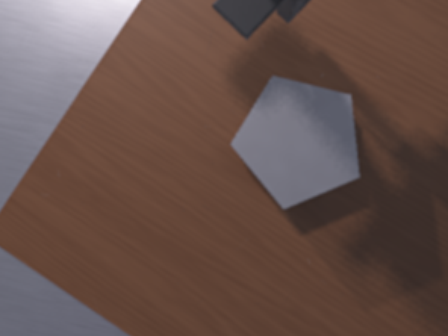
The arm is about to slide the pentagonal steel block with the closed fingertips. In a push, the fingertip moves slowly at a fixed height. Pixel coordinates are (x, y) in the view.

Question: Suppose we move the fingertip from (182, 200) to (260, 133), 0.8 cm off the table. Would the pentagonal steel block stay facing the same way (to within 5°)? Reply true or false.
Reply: false
